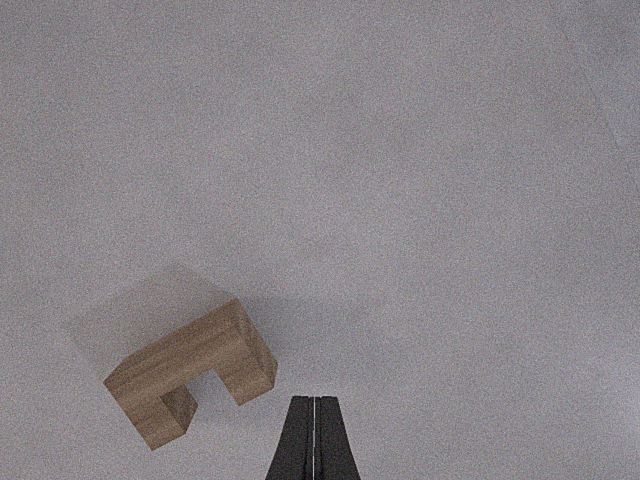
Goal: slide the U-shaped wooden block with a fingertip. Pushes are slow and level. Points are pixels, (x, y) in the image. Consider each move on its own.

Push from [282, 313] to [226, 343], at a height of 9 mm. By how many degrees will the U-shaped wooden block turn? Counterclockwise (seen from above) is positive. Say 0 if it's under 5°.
0

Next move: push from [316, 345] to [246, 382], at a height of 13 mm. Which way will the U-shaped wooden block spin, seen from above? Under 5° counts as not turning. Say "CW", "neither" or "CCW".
CW

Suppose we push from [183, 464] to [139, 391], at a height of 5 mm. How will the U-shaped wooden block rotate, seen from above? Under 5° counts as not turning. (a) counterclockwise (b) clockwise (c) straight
b
